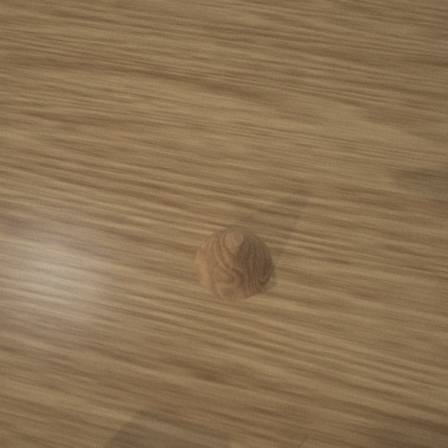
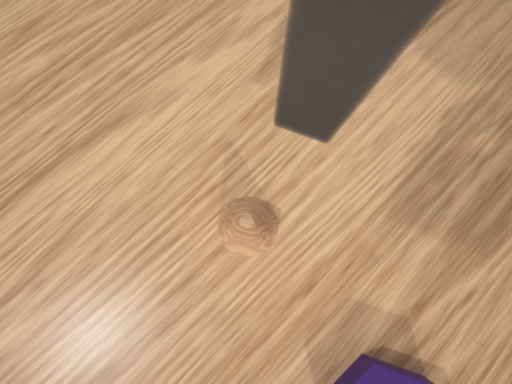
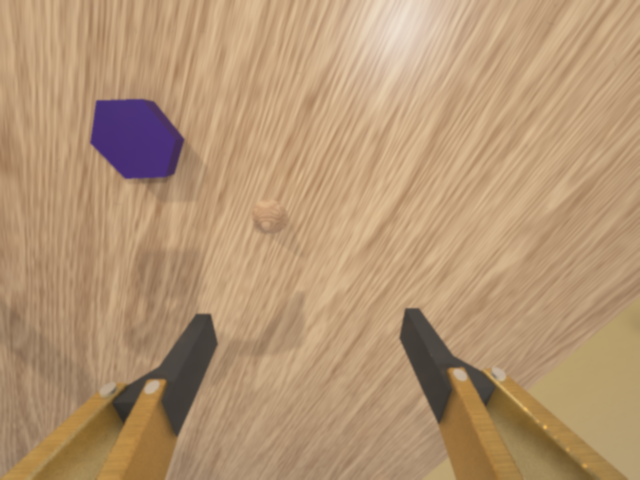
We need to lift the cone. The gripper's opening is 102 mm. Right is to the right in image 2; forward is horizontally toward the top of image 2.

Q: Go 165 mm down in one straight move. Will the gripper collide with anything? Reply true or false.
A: true
